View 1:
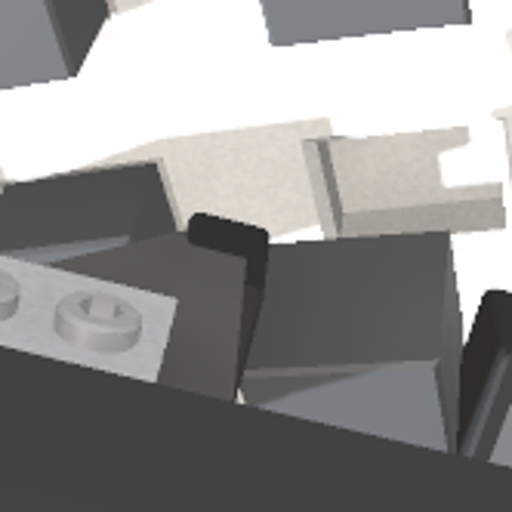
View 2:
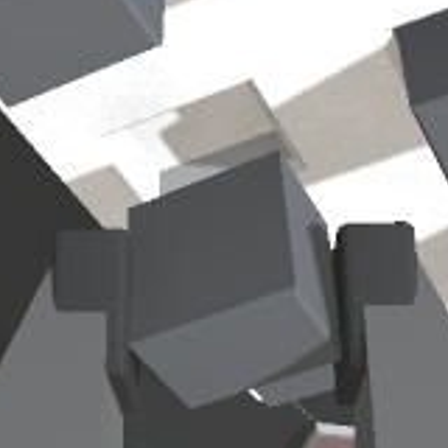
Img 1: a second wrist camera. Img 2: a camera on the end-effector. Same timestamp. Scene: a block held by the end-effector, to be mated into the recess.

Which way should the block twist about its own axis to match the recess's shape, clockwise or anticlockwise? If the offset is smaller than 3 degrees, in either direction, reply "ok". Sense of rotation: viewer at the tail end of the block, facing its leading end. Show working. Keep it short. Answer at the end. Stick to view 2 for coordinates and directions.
Across its leading end, its midline runs from (160, 238) to (299, 186)
Matched to the recess, that would run from (160, 238) to (299, 186)
So it's rolled about 0°
Final answer: ok
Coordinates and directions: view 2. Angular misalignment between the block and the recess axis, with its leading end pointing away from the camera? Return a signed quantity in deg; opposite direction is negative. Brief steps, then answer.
If it were straight, the block would be seen about 48° from end-on
It's seen about 47° from end-on
Its tail end leans 48 - 47 = 1° nearer to the camera, so its leading end points further from the camera
Final answer: 1
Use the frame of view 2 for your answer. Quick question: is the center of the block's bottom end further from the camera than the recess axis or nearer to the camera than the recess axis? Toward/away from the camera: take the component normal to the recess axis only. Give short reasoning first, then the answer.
View 2: leading end at (228, 212), recess at (199, 155)
View 1: leading end at (368, 285), recess at (413, 193)
Let g be the gap along the axis, d the offset away from view 2's camera, and s the offset to the right in view 2
s ≈ 3.5 mm
In view 2 it looks 6.8 mm out along the axis: 0.71 g + 0.71 d - 0.01 s = 6.8
In view 1 it looks 10.2 mm out along the axis: 0.57 g - 0.79 d - 0.23 s = 10.2
Solving: g = 13.7 mm, d = -4.1 mm
Final answer: Nearer
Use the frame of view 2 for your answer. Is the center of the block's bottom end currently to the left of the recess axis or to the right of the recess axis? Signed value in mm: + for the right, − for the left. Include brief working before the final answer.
Leading end at (228, 212), recess at (199, 155)
Gap along the axis ≈ 13.7 mm
Pushed straight in, it lands at (226, 132)
Its miss has a component of 27.4 px to the right
Scale that way ≈ 7.82 px/mm
Offset = 27.4 / 7.82 = 3.5 mm
Final answer: 3.5
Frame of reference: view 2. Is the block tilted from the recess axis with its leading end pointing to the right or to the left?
Left
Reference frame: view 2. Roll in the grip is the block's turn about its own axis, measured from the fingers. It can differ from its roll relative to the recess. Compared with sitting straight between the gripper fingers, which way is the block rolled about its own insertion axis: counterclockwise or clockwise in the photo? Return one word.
counterclockwise
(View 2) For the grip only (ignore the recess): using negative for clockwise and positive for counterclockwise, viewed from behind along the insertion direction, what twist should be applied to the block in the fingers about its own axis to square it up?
-25°
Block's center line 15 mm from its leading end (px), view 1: (353, 380)
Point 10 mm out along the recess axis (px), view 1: (411, 245)
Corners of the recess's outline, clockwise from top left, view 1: (315, 149), (494, 129), (508, 235), (338, 252)
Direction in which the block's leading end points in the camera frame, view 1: [0.10, -0.68, 0.73]
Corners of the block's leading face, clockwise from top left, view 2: (133, 206), (276, 150), (320, 219), (185, 268)
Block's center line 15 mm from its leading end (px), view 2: (235, 312)
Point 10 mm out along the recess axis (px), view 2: (199, 213)
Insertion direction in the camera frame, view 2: [-0.04, -0.75, 0.66]
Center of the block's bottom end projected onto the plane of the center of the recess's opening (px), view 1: (374, 211)
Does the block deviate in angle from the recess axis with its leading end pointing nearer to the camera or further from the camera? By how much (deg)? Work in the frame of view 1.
1 degree nearer
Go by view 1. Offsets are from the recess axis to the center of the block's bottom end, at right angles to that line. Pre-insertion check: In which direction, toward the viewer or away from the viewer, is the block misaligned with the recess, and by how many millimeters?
Away from the viewer, 3.0 mm
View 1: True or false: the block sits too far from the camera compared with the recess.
True
